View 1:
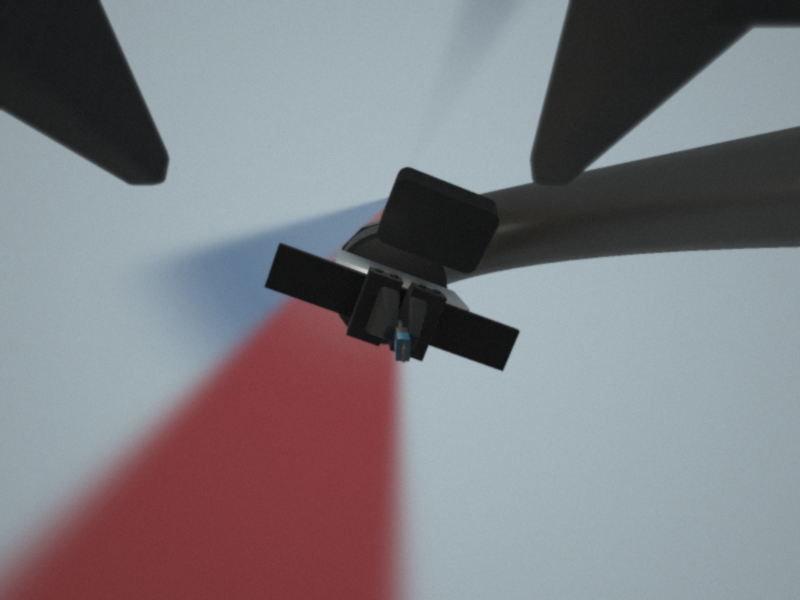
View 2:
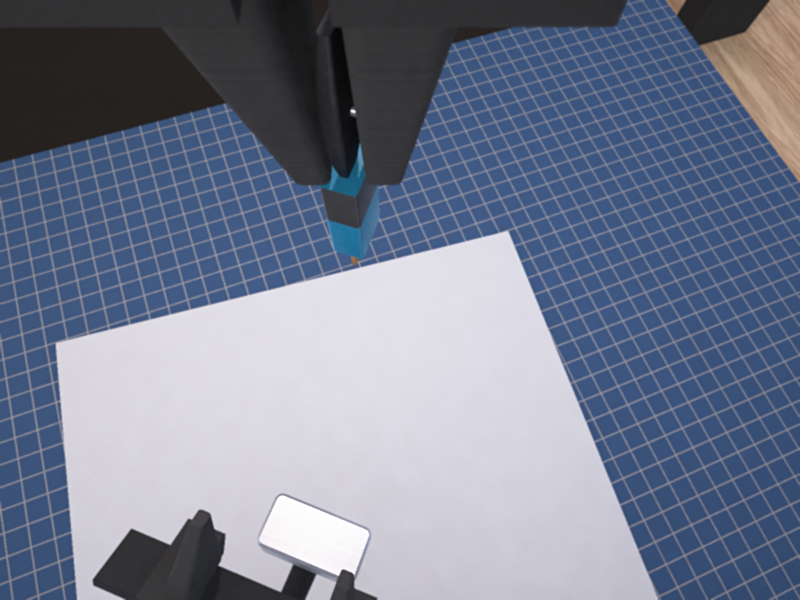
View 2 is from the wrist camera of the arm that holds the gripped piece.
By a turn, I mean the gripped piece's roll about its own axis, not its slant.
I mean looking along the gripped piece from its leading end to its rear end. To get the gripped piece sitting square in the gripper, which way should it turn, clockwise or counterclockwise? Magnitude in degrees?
Clockwise, 18.0°
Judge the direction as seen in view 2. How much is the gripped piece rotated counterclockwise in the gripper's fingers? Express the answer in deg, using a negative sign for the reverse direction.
-18.0
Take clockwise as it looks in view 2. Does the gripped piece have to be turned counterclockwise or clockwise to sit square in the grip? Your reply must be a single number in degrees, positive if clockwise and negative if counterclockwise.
-18.0
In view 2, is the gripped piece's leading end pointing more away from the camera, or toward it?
Away
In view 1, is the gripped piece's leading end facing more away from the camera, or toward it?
Toward
